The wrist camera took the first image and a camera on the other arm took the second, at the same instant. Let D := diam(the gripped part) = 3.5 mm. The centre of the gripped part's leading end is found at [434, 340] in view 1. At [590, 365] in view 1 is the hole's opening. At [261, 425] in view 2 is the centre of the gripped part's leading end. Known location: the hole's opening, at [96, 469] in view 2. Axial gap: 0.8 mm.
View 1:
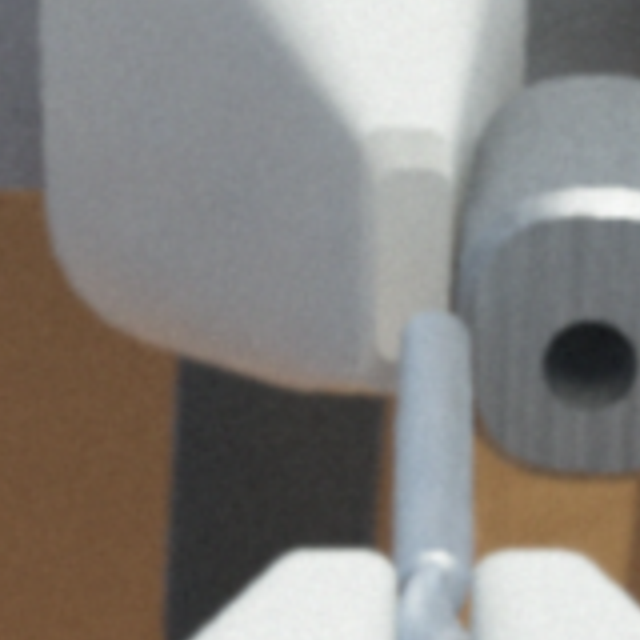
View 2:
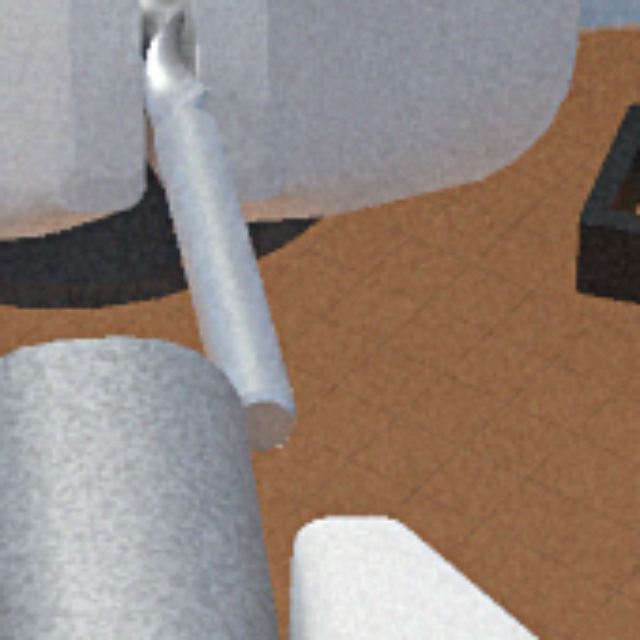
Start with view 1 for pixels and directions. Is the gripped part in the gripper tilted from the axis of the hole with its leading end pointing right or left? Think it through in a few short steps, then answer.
Leading end at [434, 340]
20 mm back along its center line: [433, 527]
If it were straight, that would be at [416, 483]
The difference has a component of 18.4 px right
At about 22.83 px/mm, that's 18.4 / 22.83 = 0.8 mm
Its rear end leans asin(0.8 / 20) = 2° that way, so its leading end points left
So: Left
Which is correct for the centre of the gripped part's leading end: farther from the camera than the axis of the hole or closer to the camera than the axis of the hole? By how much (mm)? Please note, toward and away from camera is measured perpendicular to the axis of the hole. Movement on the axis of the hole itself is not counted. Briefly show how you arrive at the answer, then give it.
View 1: leading end at [434, 340], hole at [590, 365]
View 2: leading end at [261, 425], hole at [96, 469]
Let g be the gap along the axis, d the offset away from view 1's camera, and s the offset to the right in view 1
s ≈ -7.7 mm
In view 1 it looks -1.4 mm out along the axis: 0.31 g + 0.95 d + 0.07 s = -1.4
In view 2 it looks 1.1 mm out along the axis: 0.68 g - 0.74 d + 0.03 s = 1.1
Solving: g = 0.7 mm, d = -1.1 mm
So: 1.1 mm closer
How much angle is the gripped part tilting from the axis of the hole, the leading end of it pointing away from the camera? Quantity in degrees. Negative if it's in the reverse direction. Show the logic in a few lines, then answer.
If it were straight, the gripped part would be seen about 18° from end-on
It's seen about 24° from end-on
Its rear end leans 24 - 18 = 6° farther from the camera, so its leading end points closer to the camera
So: -6
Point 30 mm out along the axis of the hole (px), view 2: [54, 83]
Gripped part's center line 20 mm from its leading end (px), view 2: [202, 196]
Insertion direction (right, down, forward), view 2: [0.06, 0.75, -0.66]
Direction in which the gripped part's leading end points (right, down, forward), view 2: [0.09, 0.67, -0.74]
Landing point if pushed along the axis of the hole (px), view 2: [263, 437]
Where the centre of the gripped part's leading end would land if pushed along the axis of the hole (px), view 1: [435, 335]
